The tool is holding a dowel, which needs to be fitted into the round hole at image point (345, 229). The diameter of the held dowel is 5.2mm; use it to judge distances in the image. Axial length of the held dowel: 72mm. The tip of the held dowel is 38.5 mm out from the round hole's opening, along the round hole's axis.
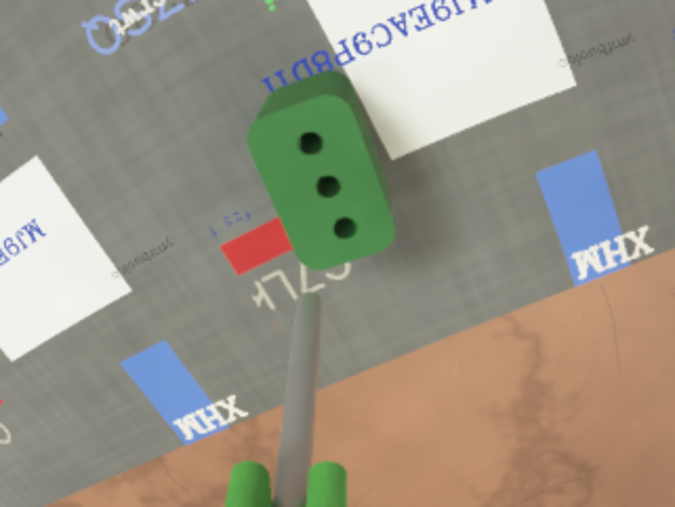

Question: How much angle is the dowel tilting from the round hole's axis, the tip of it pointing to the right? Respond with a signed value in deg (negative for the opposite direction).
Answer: 0
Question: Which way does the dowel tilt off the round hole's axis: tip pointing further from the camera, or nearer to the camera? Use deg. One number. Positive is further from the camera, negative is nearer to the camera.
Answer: 0
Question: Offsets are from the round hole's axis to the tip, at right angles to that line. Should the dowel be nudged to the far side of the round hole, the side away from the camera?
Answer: No
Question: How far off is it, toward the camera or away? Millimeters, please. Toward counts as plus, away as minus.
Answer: -1 mm
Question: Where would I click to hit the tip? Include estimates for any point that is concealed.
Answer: [309, 301]
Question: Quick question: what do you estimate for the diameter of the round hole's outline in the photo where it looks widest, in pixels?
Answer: 23 px
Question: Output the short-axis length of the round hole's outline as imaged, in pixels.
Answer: 21 px
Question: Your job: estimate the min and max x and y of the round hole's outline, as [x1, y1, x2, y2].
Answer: [333, 218, 356, 239]
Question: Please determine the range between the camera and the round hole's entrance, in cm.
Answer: 17.7 cm
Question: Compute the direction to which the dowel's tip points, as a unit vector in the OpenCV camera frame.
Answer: [0.00, -0.63, 0.78]
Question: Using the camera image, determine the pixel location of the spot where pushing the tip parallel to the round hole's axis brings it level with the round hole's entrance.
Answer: [316, 231]
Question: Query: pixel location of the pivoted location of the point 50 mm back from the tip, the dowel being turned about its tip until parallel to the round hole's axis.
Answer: [295, 461]
